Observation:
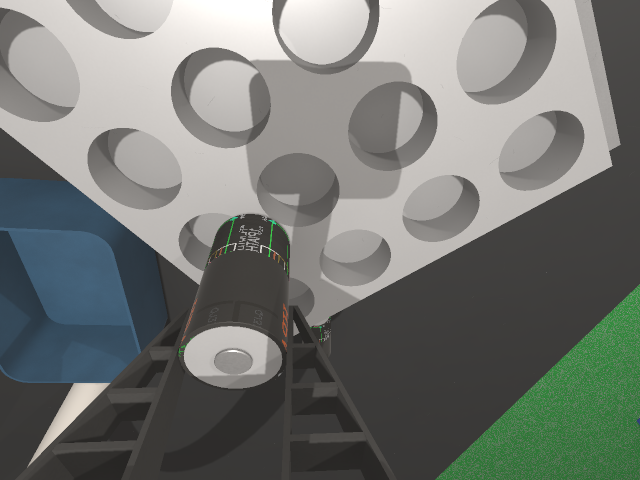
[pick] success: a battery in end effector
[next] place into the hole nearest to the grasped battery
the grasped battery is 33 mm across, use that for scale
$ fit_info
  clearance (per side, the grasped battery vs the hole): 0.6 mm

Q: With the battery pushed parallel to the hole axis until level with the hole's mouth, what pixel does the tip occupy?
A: (253, 242)
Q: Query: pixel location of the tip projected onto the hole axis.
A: (217, 248)
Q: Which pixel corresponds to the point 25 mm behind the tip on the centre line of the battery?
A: (246, 282)
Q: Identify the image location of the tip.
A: (252, 245)
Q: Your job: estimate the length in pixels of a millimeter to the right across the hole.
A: 2.3
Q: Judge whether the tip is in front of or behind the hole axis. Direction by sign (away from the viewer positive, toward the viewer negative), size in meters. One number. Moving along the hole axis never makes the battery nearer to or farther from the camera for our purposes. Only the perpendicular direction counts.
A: -0.0053
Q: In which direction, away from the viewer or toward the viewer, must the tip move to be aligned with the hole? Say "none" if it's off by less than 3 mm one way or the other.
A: away
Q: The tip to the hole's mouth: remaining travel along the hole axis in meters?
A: 0.0019 m
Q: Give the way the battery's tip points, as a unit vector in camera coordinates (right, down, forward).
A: [-0.06, -0.56, 0.82]
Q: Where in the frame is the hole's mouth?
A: (218, 245)
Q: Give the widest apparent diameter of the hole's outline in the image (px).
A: 79
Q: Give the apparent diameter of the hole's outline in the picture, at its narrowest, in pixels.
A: 61
